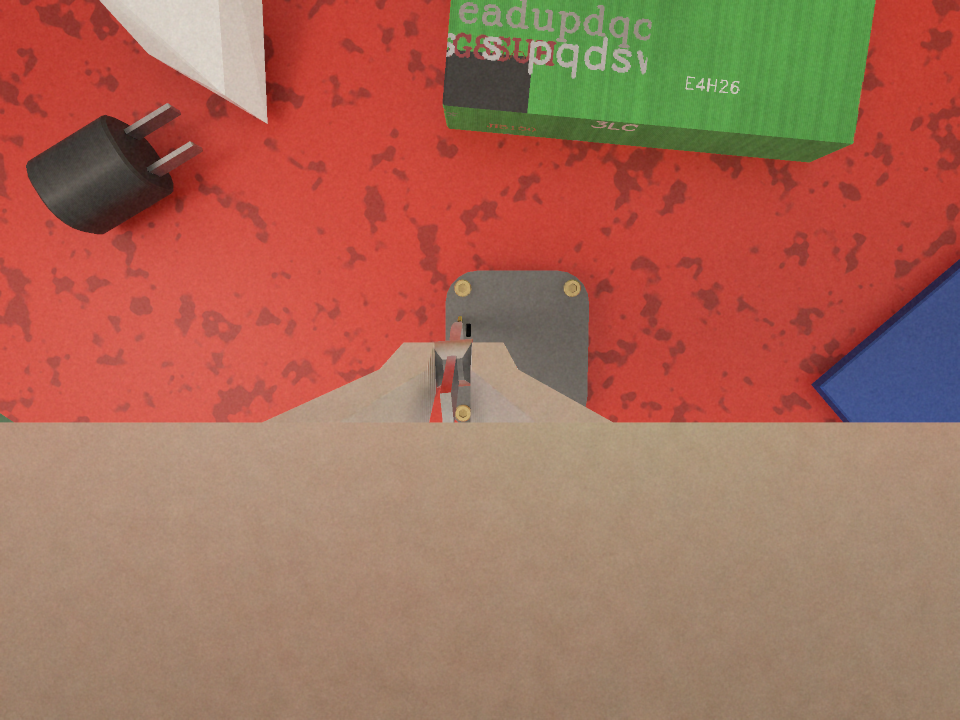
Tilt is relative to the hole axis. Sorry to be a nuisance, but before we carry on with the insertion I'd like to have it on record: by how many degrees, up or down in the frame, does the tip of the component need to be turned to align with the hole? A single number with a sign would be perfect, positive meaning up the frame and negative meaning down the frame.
-11°

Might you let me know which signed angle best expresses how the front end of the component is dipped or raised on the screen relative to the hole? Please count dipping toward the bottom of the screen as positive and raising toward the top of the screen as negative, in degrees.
-11°

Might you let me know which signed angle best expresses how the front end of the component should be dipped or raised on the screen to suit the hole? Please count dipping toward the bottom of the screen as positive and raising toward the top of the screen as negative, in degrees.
+11°

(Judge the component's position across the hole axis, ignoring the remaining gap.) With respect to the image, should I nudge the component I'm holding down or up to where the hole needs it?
down

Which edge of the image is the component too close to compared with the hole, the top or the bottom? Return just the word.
top

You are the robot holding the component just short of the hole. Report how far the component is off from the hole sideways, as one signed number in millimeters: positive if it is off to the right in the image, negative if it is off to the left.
-2.5 mm
